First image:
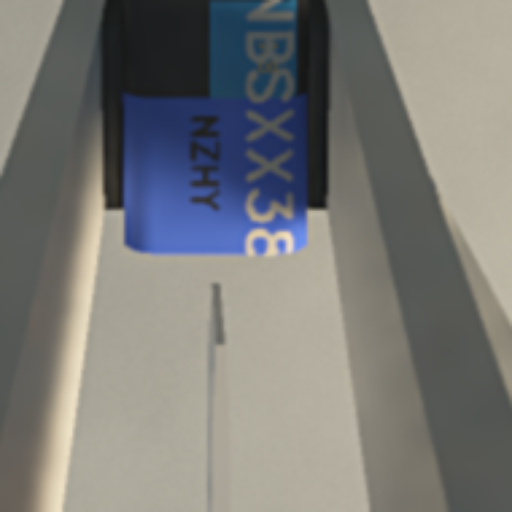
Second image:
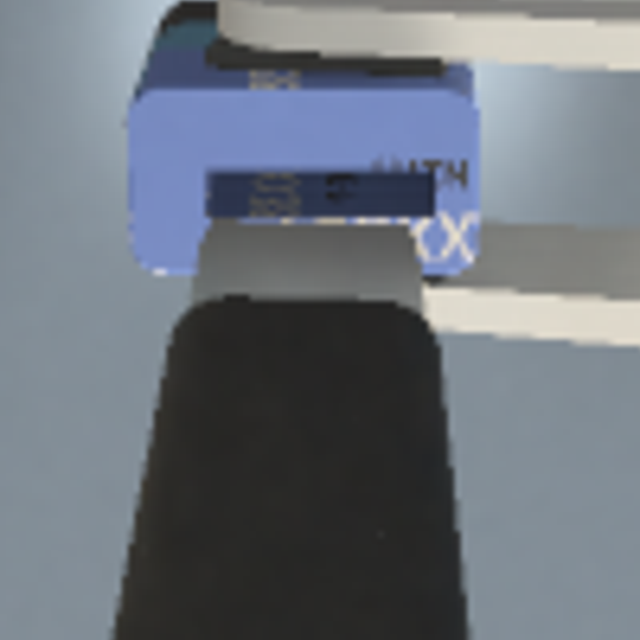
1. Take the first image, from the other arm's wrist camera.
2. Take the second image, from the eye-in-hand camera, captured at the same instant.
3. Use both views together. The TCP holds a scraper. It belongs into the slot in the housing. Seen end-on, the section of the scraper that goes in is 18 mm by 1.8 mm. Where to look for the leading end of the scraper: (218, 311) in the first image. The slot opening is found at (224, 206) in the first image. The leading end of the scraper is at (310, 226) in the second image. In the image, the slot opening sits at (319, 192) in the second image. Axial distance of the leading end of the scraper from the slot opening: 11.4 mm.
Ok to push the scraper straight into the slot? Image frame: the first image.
Yes. It's lined up and straight, so push it straight in.
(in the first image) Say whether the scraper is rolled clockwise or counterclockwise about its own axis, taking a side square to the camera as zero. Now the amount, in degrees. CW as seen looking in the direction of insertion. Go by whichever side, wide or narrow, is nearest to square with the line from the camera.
2 degrees clockwise
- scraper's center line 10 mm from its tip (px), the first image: (218, 406)
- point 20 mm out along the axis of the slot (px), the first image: (224, 395)
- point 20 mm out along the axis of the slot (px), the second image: (315, 267)
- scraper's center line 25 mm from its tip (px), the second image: (305, 332)
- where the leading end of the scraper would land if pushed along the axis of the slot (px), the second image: (313, 186)
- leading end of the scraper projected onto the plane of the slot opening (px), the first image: (218, 204)
